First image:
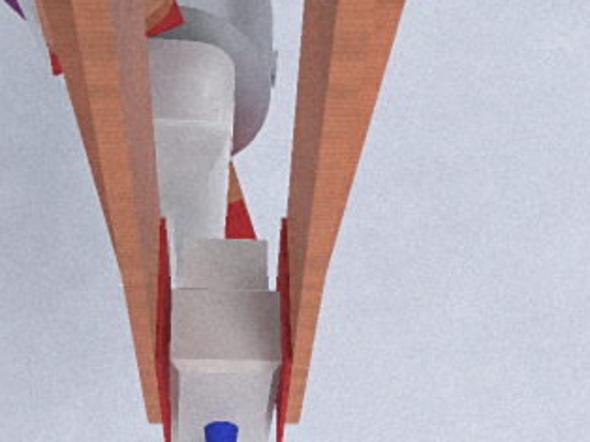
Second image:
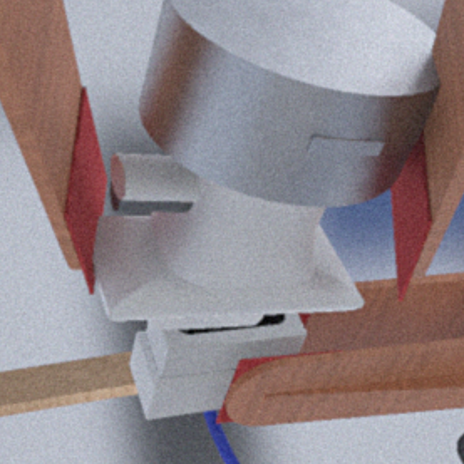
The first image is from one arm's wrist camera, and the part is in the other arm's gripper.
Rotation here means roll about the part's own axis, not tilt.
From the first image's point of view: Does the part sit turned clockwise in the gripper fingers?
yes

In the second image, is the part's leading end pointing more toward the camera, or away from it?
away
